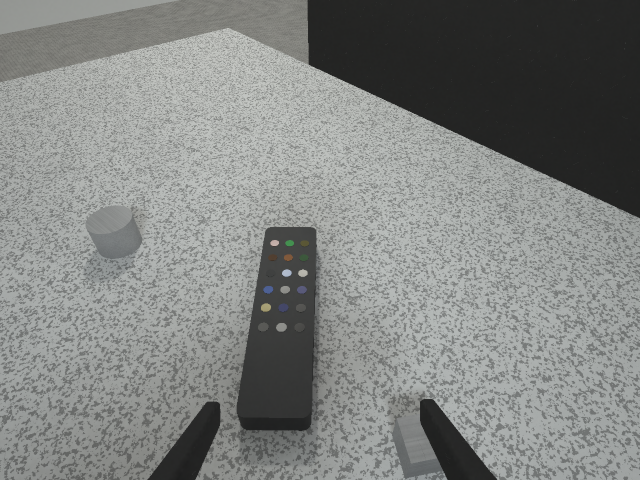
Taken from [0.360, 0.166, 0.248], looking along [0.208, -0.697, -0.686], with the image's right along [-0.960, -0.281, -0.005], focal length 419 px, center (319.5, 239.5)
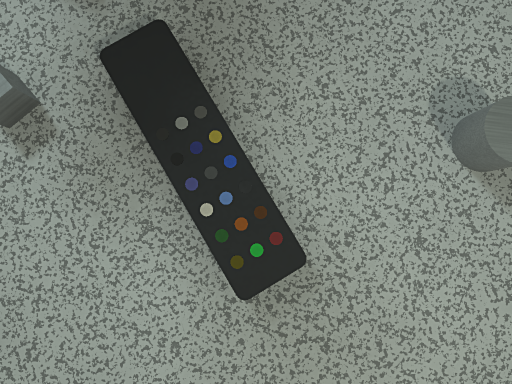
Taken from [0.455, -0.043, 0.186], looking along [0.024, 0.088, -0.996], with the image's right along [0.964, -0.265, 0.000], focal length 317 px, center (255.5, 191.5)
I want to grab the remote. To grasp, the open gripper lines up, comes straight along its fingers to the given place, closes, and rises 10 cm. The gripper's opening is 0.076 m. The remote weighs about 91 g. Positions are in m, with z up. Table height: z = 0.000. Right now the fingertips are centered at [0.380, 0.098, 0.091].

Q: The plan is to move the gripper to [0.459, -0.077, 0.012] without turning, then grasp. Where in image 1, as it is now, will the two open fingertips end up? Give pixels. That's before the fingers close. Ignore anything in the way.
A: [244, 231] and [334, 230]

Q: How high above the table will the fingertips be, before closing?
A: 0.012 m

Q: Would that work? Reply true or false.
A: true

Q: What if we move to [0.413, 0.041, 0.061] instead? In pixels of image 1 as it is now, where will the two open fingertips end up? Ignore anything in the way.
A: [221, 320] and [361, 319]

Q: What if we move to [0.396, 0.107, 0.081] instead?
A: [176, 435] and [372, 433]
